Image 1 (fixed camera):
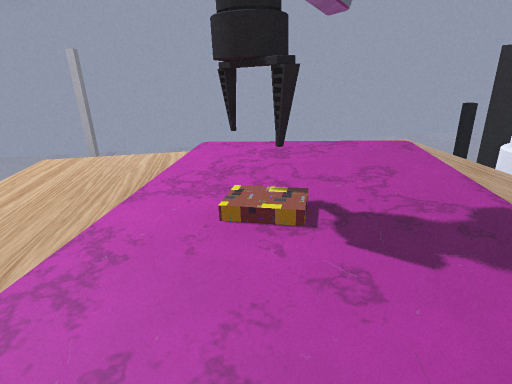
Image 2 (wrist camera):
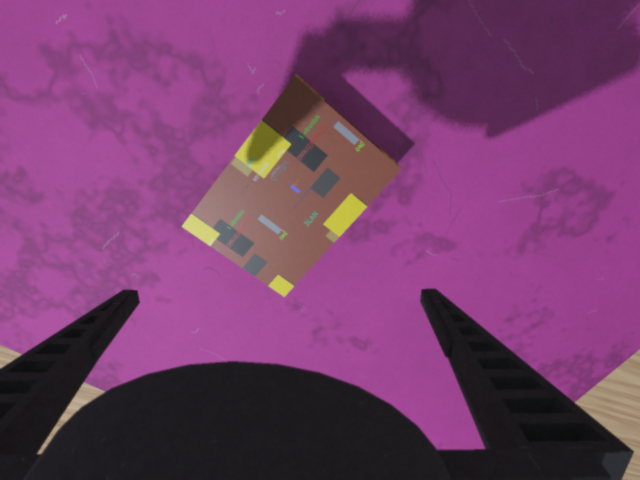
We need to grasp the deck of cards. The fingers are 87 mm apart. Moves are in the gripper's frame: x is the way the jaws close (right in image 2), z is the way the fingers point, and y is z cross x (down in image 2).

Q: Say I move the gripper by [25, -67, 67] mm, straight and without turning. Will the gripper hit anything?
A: No.

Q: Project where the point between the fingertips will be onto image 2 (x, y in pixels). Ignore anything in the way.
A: [349, 61]

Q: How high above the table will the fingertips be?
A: 10 mm
